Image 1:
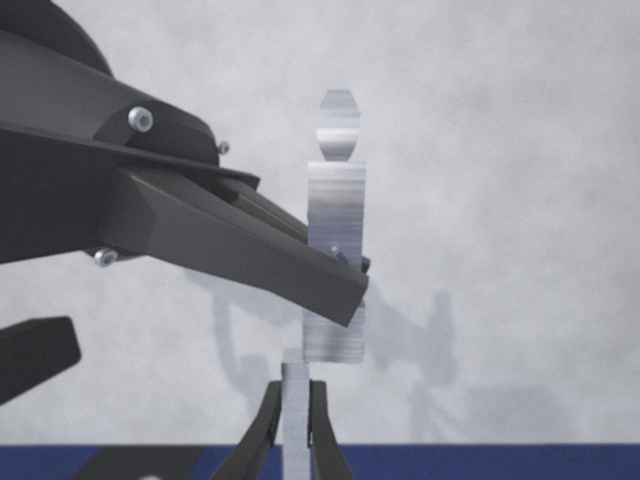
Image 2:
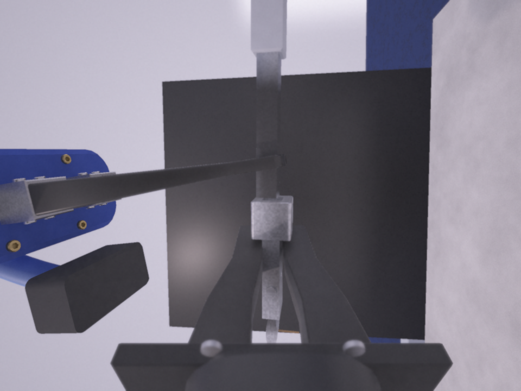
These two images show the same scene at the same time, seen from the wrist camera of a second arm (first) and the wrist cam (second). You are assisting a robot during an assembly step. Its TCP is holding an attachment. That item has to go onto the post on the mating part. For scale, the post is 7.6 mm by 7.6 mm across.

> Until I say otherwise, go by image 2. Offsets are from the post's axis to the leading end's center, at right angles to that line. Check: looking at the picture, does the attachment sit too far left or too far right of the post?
Too far right

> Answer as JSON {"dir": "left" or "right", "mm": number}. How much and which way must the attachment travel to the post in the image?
{"dir": "left", "mm": 1.9}

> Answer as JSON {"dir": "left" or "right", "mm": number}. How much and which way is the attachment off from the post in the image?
{"dir": "right", "mm": 1.9}

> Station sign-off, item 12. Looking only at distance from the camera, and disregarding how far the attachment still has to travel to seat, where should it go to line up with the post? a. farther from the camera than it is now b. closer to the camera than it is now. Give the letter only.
b
